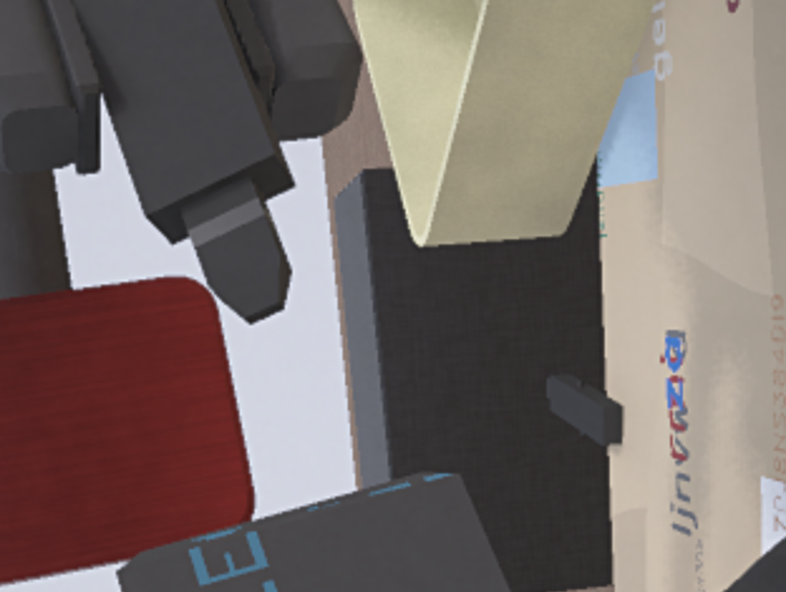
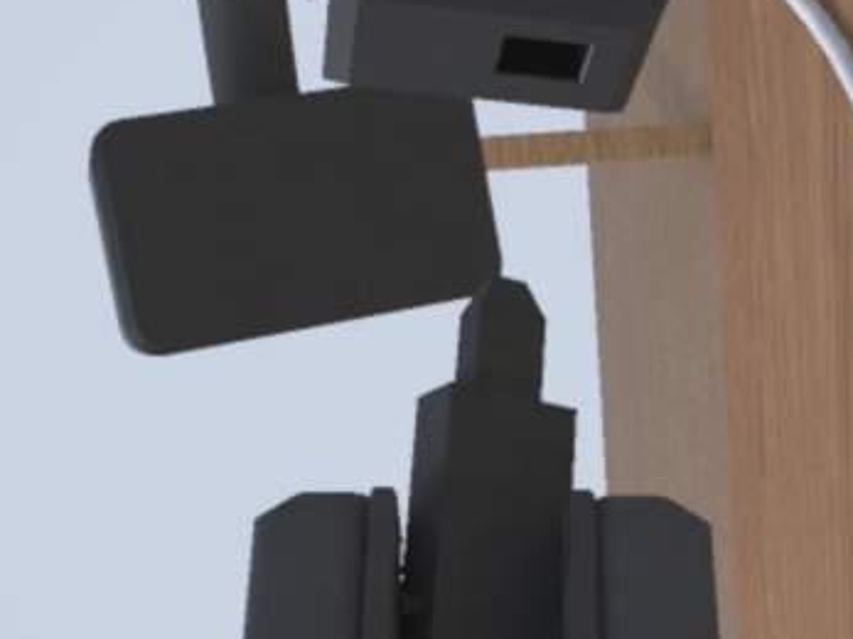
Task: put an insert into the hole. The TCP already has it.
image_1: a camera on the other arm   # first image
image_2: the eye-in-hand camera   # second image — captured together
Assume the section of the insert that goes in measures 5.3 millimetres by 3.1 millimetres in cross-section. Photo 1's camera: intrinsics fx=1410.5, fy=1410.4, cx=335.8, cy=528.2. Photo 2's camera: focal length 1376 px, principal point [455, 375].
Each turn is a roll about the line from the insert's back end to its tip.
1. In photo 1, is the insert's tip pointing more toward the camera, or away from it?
toward

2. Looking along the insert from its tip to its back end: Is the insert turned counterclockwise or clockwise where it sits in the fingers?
counterclockwise
